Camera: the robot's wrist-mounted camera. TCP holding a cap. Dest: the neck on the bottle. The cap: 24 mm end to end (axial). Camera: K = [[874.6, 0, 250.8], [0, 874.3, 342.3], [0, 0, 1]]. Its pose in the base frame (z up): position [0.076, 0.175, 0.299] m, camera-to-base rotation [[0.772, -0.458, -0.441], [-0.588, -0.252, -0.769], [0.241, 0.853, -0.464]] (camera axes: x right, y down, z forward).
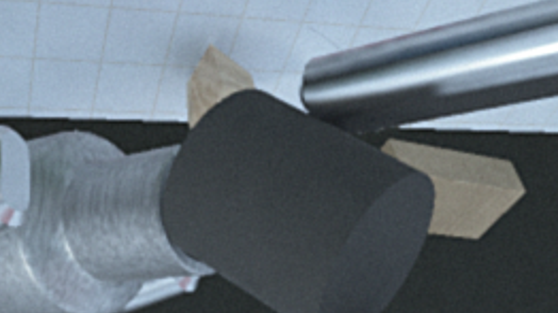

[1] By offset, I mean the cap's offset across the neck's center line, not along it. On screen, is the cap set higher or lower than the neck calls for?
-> higher
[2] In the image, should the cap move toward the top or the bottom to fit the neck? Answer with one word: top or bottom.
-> bottom
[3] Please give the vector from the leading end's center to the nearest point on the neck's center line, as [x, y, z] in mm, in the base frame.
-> [-0.9, -5.3, 1.7]
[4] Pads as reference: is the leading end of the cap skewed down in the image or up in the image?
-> Up
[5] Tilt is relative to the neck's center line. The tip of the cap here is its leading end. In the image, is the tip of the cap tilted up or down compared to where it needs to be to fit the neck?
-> up
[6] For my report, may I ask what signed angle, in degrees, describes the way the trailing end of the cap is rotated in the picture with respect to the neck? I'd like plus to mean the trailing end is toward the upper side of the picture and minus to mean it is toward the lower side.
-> -32.5°
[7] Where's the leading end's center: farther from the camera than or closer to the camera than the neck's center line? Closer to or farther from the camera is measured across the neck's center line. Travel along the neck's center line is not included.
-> Closer
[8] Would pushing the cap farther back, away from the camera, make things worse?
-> No
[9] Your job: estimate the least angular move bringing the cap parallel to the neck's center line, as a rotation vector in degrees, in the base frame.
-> [-7, 29, 13]
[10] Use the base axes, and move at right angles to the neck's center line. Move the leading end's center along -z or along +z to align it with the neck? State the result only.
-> +z
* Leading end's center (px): (223, 172)
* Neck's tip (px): (202, 209)
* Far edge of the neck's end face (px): (241, 202)
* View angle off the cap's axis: 57.5°
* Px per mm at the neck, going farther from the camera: 4.8
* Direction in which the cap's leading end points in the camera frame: [-0.75, -0.51, 0.42]
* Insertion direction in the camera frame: [-0.80, 0.02, 0.60]
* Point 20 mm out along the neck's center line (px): (329, 190)
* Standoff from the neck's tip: 7.5 mm
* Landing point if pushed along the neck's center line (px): (178, 180)
